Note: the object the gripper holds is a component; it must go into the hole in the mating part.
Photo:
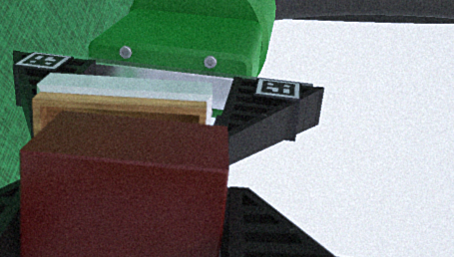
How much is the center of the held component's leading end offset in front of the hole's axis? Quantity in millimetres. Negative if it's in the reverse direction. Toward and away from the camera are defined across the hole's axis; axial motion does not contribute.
3.3

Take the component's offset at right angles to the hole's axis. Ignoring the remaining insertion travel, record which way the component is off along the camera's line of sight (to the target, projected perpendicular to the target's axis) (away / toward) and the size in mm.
Toward, 3.3 mm

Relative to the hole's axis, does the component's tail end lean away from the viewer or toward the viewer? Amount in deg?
toward, 1°

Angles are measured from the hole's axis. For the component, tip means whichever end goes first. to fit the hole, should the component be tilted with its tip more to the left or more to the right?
left

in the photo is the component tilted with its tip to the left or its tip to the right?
right

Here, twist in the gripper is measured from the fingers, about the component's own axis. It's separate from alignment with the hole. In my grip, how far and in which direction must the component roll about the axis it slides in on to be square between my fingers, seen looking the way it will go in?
4° counterclockwise

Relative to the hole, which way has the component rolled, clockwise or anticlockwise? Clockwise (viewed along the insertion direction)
clockwise

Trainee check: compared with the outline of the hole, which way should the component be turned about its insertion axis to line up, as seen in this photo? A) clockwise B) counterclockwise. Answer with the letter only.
B

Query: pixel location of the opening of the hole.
(119, 165)

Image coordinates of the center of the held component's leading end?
(141, 175)

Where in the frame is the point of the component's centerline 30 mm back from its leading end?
(121, 229)

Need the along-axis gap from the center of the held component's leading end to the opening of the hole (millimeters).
8.4 mm

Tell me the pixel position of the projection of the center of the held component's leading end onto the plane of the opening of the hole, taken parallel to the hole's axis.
(145, 162)
